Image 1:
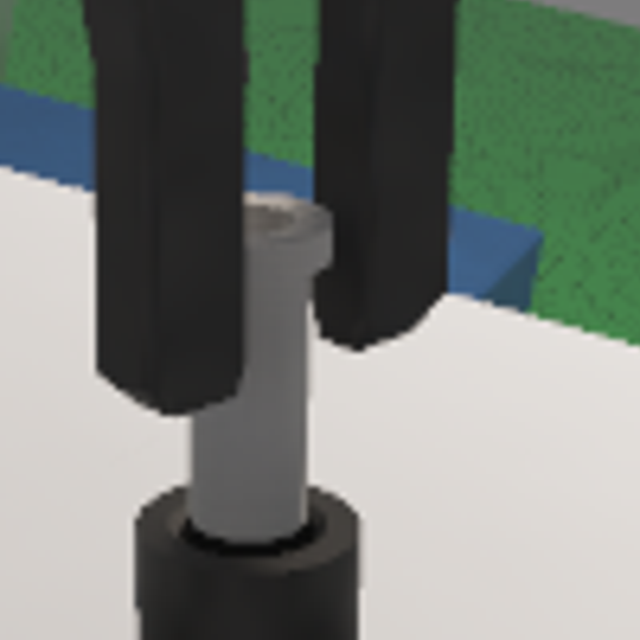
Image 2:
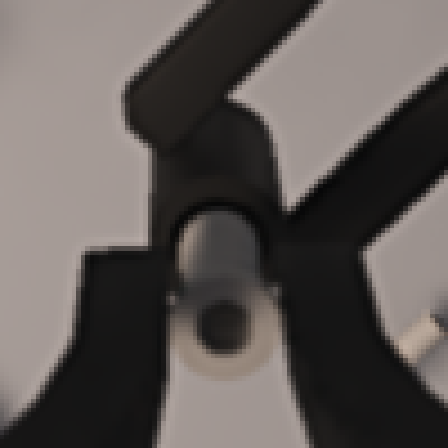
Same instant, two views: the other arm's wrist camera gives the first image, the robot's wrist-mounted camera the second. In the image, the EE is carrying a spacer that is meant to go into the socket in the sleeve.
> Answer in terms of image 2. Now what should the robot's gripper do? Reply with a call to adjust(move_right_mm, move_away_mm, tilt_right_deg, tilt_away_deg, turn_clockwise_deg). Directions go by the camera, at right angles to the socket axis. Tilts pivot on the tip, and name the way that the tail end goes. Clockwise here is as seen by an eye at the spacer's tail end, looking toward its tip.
adjust(0.0, 0.0, 0, 0, 0)
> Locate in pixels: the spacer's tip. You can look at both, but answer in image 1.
(248, 515)
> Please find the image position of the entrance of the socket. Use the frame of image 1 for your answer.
(248, 523)
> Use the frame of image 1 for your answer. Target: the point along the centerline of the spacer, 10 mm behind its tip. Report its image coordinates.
(250, 346)
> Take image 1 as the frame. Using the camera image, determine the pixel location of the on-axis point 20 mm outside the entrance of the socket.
(251, 176)
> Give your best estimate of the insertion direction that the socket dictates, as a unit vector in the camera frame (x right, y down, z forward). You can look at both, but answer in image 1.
[0.00, 0.93, 0.36]
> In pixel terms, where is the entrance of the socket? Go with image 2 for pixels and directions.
(219, 243)
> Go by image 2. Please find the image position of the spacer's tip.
(219, 245)
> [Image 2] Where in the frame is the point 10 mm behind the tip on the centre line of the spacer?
(222, 291)
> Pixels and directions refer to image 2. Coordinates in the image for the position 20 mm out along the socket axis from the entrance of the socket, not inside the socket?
(225, 341)
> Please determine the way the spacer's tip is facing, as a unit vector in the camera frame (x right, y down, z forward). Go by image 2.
[-0.03, -0.21, 0.98]
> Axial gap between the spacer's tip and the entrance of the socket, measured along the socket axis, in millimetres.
0.4 mm
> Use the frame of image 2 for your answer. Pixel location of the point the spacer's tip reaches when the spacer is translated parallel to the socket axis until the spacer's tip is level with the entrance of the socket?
(219, 243)
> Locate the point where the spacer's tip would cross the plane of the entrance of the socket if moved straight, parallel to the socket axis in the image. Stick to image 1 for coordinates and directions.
(248, 523)
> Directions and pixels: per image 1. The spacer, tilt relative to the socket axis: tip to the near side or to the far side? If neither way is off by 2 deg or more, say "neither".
neither
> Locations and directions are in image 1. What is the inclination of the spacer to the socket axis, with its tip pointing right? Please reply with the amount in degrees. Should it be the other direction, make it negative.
0
